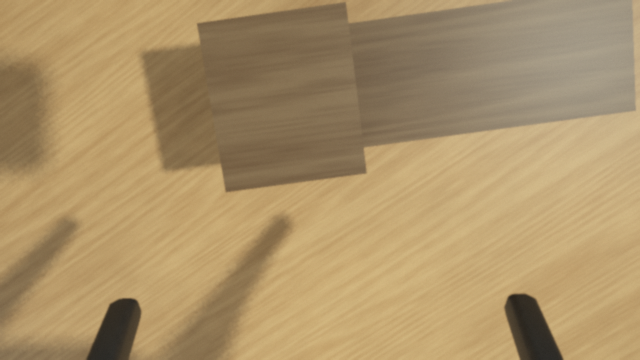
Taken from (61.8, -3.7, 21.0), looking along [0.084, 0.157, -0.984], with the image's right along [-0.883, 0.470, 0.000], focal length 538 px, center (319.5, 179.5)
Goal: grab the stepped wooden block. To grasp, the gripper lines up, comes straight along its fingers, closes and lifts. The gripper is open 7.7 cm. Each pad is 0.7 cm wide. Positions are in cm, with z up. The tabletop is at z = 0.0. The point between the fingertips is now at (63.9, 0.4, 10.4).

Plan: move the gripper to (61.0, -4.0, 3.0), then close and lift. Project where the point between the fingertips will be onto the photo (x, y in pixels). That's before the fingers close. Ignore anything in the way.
(336, 63)

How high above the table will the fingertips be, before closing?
3.0 cm

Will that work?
Yes

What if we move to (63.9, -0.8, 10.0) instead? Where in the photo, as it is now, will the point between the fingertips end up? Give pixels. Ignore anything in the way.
(297, 253)

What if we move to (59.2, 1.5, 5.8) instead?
(484, 201)

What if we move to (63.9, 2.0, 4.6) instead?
(346, 274)

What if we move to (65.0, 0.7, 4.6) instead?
(295, 254)
